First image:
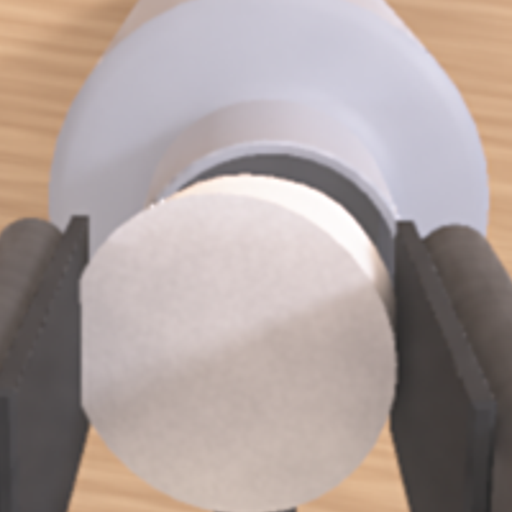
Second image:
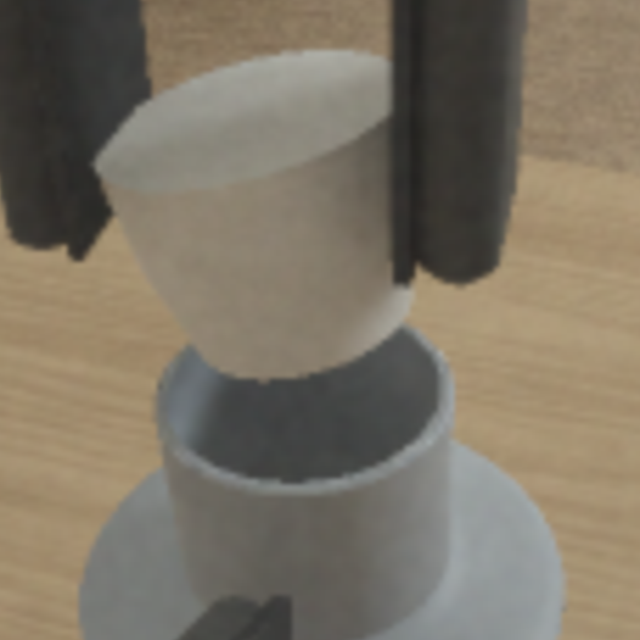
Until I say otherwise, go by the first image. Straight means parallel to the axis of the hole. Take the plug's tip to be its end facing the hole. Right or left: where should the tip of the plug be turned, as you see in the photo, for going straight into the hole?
left
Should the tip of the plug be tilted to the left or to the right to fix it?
The tip should be tilted to the left.
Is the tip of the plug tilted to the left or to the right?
The tip is tilted to the right.
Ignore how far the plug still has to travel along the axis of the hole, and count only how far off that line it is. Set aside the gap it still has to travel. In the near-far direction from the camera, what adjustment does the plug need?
Move it farther from the camera.
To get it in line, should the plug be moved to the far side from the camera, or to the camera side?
To the far side from the camera, 2.0 mm.
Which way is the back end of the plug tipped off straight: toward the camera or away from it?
The back end is tipped toward the camera.
